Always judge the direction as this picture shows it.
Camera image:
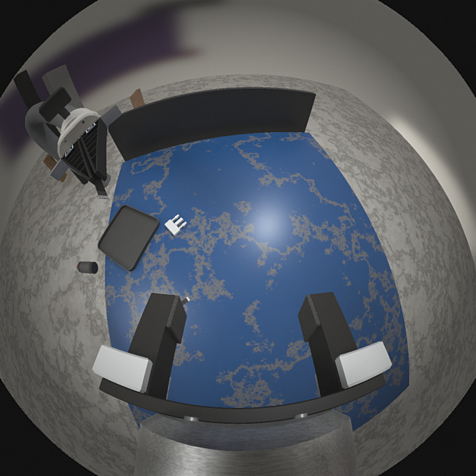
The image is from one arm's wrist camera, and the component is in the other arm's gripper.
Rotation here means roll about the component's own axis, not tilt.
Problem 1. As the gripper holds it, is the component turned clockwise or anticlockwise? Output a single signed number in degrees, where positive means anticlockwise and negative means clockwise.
+29
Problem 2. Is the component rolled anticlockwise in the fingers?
Yes
